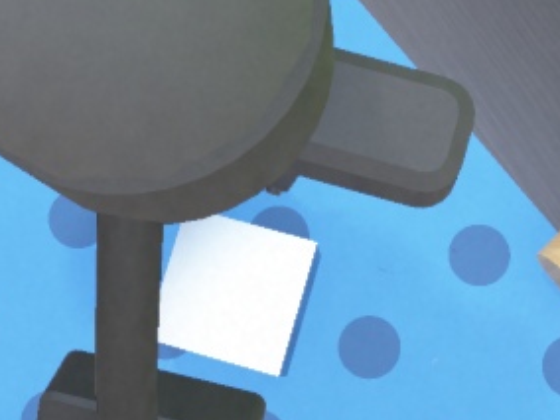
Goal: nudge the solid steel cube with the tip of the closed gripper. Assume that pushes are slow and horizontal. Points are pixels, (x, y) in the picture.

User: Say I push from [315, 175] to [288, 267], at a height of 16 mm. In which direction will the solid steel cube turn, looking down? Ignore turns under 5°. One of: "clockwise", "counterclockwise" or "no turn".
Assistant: clockwise
